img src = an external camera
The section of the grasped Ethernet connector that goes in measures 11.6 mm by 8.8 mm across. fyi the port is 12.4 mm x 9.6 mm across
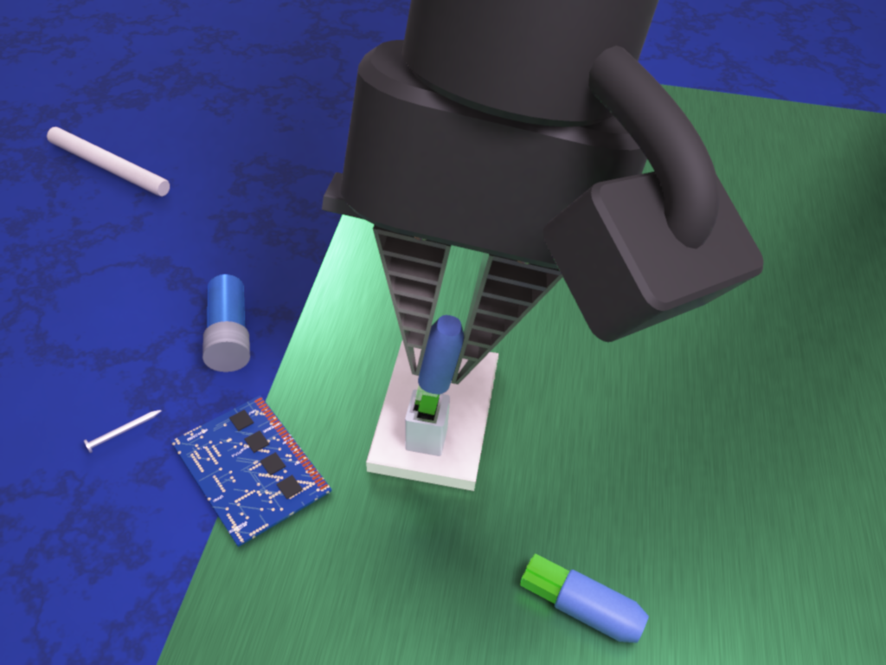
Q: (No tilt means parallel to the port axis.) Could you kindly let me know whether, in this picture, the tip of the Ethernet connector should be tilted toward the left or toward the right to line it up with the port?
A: The tip should be tilted toward the right.
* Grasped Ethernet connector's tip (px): [428, 402]
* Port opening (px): [428, 407]
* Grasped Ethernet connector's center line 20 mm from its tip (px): [436, 371]
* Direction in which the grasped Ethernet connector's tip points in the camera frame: [-0.18, 0.66, 0.73]
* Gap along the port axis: 2.4 mm
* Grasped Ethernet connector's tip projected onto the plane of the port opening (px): [428, 405]
